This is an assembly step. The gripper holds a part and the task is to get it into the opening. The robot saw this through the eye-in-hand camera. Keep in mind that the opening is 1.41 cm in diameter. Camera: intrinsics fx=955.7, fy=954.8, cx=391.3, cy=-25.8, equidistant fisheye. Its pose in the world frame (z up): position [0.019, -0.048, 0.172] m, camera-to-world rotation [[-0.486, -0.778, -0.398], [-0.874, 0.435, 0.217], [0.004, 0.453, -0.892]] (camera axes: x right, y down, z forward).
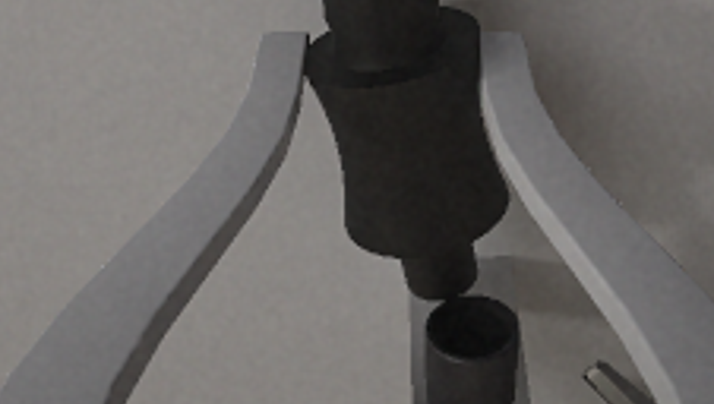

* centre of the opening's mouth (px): x=472, y=327
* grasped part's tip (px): x=442, y=279
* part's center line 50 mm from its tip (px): x=387, y=31
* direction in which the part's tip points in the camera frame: [0.20, 0.92, 0.34]
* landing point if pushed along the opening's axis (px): x=442, y=284
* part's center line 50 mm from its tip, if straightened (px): x=440, y=43

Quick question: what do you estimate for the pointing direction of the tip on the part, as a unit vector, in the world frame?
[-0.95, 0.30, 0.11]

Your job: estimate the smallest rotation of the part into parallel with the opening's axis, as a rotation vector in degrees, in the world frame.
[-3, -6, -9]

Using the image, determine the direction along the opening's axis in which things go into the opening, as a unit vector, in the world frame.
[-0.89, 0.45, 0.00]

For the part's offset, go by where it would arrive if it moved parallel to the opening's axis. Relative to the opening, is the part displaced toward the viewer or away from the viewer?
Away from the viewer

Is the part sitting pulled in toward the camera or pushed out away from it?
Pushed out away from the camera, 10.6 mm.

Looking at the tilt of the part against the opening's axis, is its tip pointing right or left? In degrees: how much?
right, 9.7°

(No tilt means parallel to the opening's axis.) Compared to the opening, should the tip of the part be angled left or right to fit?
Left.

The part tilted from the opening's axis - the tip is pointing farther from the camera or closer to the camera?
closer
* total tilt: 11.3°
